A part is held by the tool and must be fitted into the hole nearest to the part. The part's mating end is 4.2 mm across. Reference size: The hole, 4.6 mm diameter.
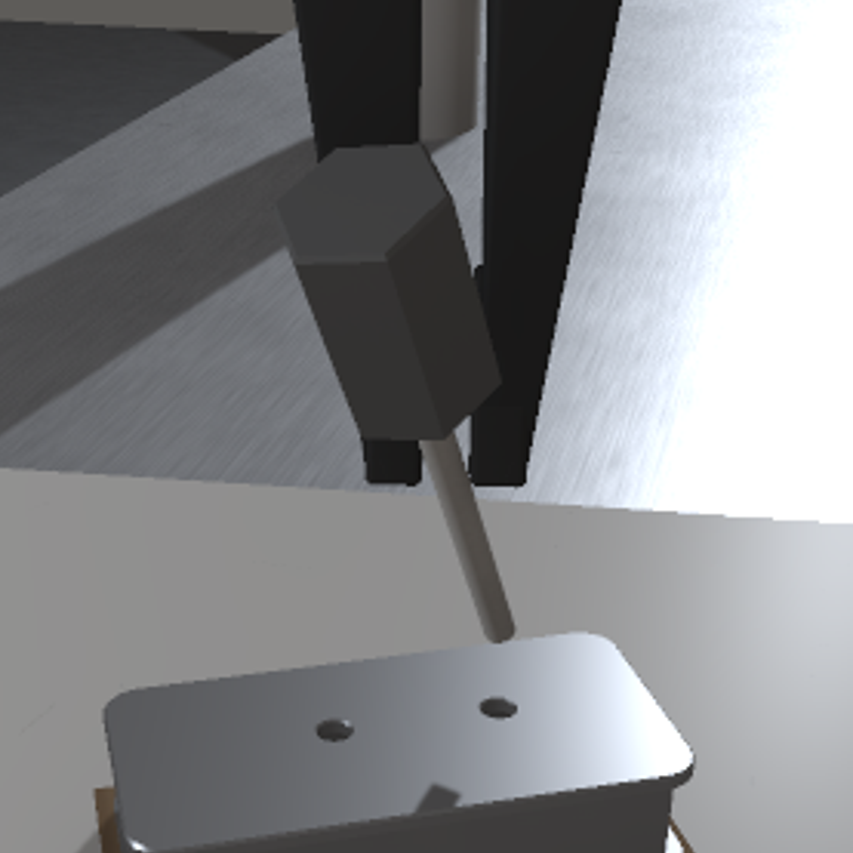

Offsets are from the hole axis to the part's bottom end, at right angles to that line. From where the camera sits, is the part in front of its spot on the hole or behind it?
behind

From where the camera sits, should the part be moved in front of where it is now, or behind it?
in front

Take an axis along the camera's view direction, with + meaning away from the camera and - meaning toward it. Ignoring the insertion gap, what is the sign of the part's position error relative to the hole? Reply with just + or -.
+

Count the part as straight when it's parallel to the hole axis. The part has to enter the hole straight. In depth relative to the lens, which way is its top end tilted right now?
Toward the lens

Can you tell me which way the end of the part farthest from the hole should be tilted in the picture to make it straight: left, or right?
Right

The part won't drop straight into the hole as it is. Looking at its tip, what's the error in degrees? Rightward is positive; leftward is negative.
+12°
